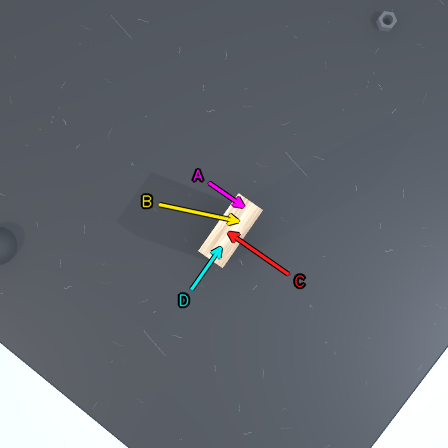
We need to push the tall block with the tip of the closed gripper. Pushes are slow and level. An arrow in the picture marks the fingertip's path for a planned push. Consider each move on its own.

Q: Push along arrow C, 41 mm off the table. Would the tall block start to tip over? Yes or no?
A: Yes

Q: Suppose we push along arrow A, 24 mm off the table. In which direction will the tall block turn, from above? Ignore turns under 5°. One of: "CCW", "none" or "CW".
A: CW
